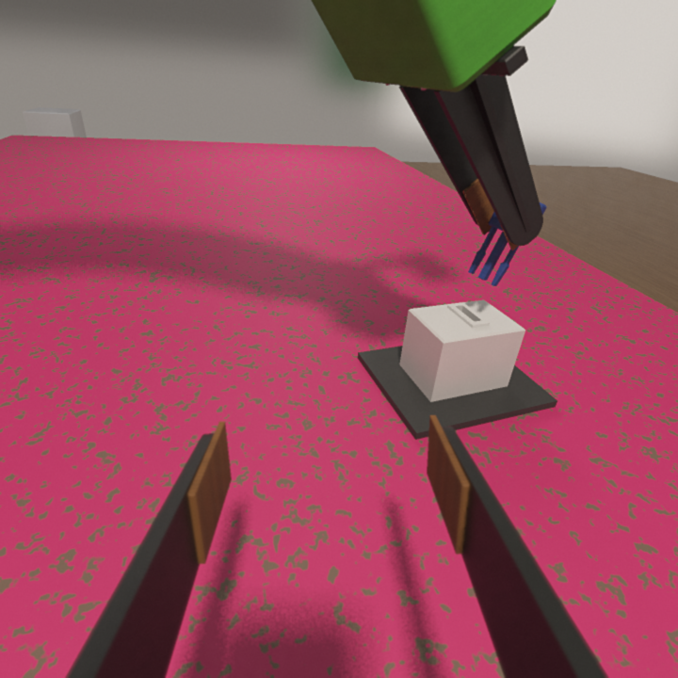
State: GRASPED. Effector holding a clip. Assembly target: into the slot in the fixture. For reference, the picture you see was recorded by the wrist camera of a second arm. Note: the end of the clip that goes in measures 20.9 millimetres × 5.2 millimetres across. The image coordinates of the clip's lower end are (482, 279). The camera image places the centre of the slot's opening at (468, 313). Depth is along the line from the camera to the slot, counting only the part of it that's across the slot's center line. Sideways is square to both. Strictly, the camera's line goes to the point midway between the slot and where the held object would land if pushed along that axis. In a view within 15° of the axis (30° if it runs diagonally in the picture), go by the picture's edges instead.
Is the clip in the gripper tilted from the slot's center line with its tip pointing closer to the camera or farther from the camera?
Closer
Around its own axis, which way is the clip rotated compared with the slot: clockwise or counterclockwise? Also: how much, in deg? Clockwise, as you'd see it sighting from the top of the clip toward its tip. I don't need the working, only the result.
Counterclockwise, 23°
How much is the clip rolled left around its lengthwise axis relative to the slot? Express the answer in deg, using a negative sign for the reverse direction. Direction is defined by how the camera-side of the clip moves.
-23
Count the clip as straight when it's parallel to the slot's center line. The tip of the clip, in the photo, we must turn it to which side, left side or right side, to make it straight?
right
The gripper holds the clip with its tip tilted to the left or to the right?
The tip is tilted to the left.
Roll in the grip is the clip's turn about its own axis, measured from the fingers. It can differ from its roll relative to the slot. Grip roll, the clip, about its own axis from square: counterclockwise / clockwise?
Counterclockwise
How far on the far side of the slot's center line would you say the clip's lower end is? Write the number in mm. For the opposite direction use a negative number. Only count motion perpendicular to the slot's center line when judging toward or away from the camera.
-1.7
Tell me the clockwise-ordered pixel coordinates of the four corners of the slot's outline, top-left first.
(454, 306), (462, 305), (482, 320), (474, 321)
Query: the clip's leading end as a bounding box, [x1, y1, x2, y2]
[467, 272, 496, 286]
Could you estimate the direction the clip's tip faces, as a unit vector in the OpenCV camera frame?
[-0.37, 0.85, 0.38]
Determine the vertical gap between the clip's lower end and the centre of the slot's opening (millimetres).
25.0 mm
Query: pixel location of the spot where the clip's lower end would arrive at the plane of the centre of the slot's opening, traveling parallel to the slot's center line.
(473, 315)
